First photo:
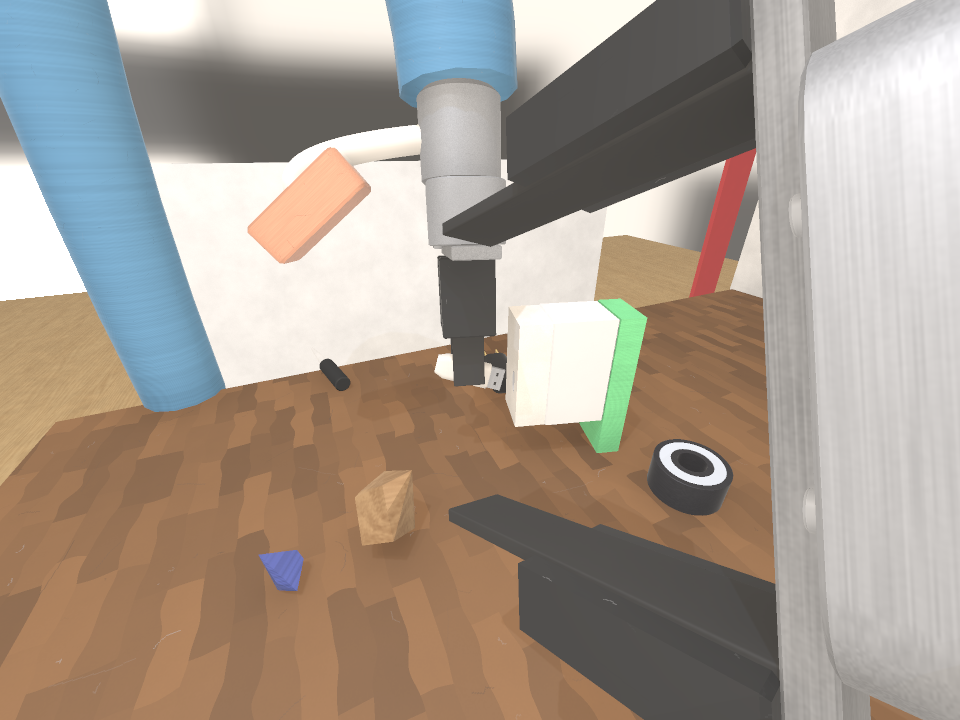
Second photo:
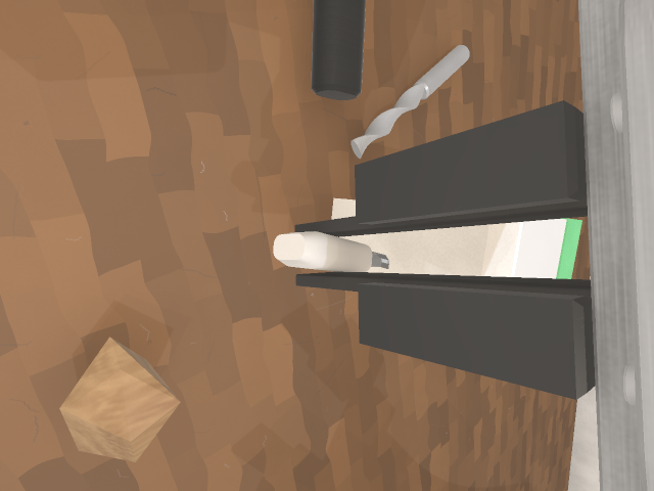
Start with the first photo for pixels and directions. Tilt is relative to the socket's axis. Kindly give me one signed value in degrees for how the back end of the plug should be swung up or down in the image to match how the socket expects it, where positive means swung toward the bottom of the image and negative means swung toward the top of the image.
+17.8°
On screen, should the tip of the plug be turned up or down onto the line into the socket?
up
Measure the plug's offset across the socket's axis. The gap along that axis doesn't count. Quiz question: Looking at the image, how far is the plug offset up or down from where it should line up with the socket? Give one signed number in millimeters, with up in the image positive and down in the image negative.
+1.4 mm
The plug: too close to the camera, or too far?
Too close
